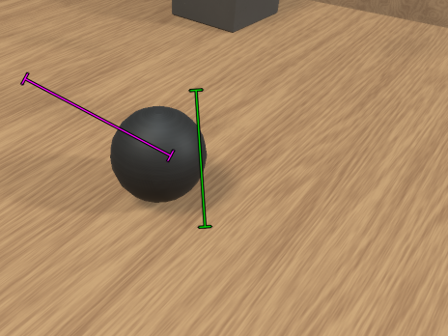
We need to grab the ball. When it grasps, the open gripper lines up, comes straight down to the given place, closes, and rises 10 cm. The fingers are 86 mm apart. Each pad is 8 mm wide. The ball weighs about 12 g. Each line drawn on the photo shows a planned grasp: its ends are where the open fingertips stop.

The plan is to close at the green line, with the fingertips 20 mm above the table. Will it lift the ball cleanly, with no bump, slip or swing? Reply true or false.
false
